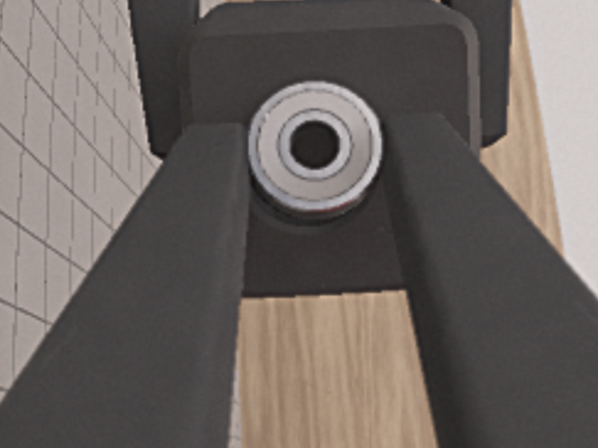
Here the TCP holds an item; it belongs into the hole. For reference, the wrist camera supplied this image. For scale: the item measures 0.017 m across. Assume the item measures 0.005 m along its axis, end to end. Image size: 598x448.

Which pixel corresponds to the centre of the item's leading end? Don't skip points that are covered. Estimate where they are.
[314, 154]
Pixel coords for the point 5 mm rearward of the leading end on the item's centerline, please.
[314, 144]
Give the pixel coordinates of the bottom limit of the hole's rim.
[307, 228]
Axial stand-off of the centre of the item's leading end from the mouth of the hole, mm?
Hard to tell when looking along the axis: probably 1 to 14 mm. A side view would settle it.
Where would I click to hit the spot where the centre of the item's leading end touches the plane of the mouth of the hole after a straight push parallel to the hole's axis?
[313, 146]
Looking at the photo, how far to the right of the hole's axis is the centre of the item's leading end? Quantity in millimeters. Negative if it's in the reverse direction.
+0.9
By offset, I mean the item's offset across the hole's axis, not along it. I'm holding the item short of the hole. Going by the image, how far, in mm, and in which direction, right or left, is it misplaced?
0.9 mm, right
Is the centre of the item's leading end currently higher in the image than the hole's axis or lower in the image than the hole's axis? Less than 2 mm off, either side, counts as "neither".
higher
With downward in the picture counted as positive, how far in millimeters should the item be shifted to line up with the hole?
+2.8 mm
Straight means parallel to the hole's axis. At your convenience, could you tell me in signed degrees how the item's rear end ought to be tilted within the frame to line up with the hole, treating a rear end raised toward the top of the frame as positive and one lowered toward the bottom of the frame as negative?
-27.9°
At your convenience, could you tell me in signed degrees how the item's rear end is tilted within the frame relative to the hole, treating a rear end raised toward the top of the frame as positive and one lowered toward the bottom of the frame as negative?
+27.9°
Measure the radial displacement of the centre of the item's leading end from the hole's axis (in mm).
2.9 mm
